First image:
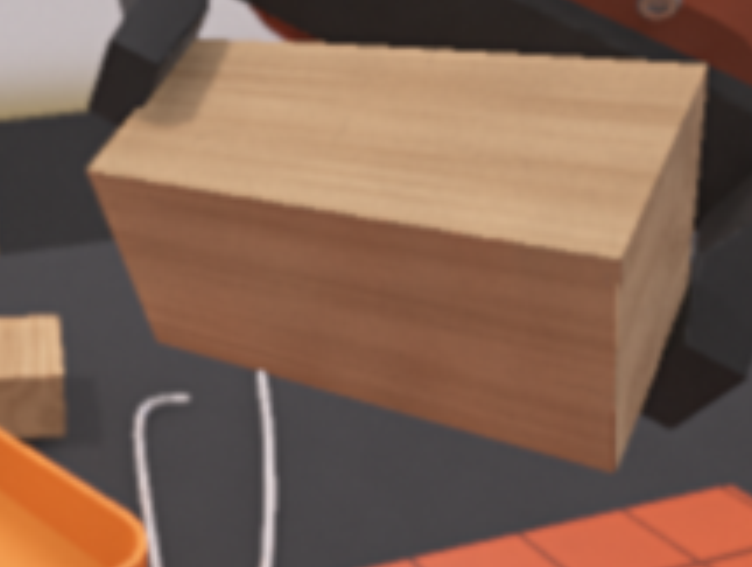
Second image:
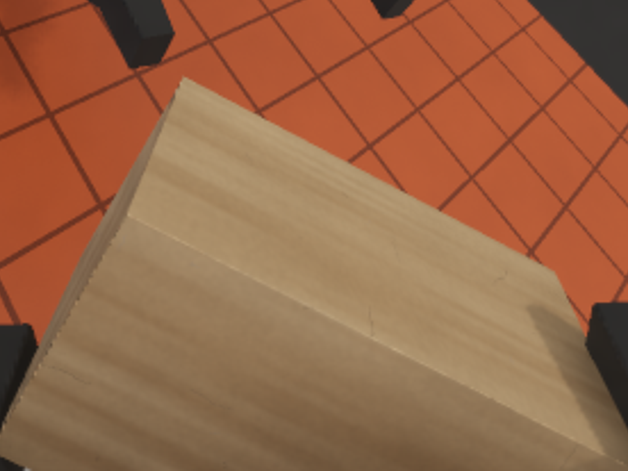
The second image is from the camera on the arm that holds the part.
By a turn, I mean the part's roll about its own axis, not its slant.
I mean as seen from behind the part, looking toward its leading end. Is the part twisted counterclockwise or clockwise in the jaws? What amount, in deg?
clockwise, 32°

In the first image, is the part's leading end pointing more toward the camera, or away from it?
toward
